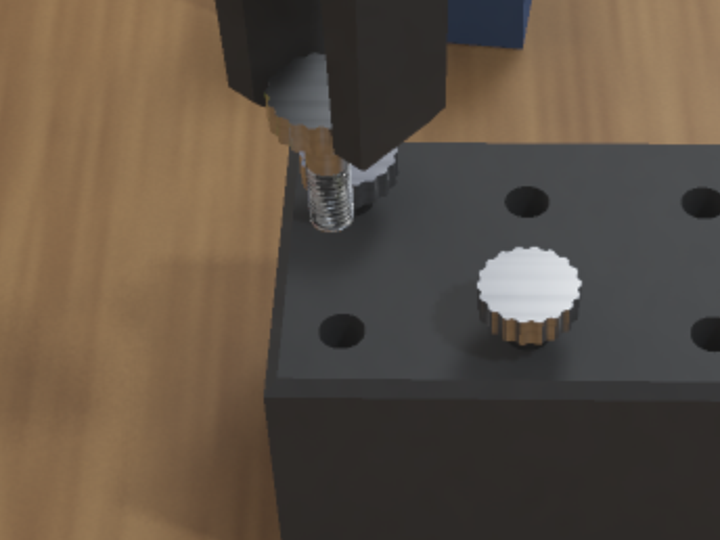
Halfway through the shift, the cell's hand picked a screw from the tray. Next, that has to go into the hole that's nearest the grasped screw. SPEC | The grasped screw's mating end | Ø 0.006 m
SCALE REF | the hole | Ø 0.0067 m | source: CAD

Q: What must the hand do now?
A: It's lined up and straight, so push it straight in.

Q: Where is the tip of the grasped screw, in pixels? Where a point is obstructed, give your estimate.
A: [332, 217]

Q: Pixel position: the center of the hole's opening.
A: [341, 331]

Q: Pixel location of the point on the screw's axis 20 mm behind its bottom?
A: [323, 105]

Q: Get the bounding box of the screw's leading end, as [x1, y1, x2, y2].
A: [310, 202, 353, 233]

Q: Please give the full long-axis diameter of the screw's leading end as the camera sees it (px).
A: 43 px

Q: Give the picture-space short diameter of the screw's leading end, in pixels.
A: 31 px

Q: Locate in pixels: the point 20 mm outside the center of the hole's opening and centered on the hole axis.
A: [334, 231]

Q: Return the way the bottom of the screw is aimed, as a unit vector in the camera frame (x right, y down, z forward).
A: [0.01, 0.64, 0.76]

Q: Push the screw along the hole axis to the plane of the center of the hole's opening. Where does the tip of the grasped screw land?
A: [340, 330]
